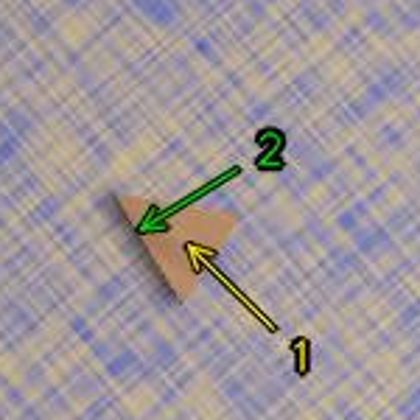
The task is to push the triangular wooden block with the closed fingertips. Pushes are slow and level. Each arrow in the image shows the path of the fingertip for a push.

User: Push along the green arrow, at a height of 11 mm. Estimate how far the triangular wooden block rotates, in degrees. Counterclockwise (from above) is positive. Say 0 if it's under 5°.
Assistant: 32
